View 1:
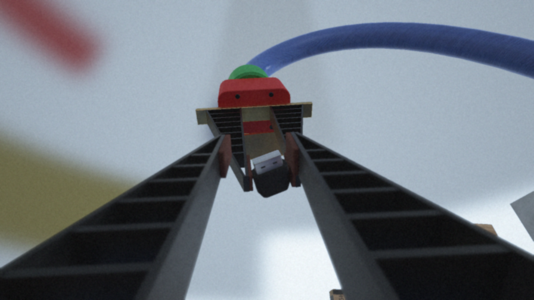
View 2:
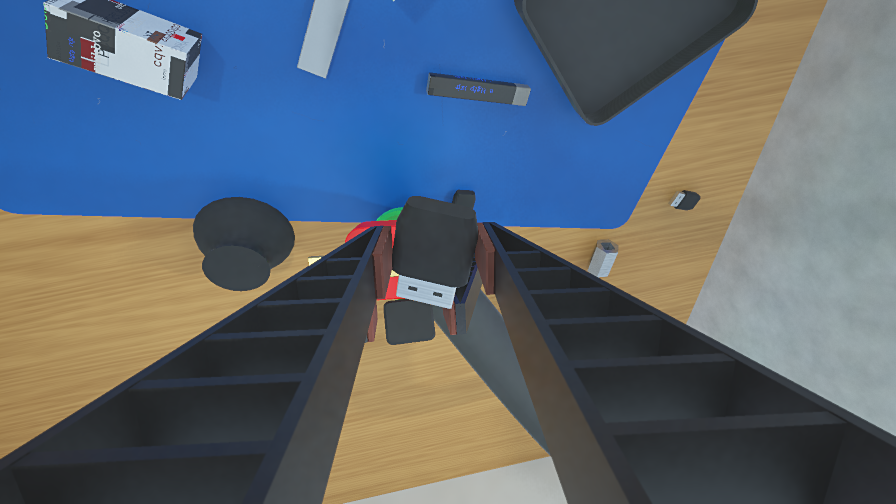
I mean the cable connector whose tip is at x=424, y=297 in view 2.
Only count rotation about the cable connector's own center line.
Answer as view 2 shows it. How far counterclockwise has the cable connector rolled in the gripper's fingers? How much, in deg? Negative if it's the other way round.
-12
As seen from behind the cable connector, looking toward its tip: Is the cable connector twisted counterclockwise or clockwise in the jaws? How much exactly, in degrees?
clockwise, 12°
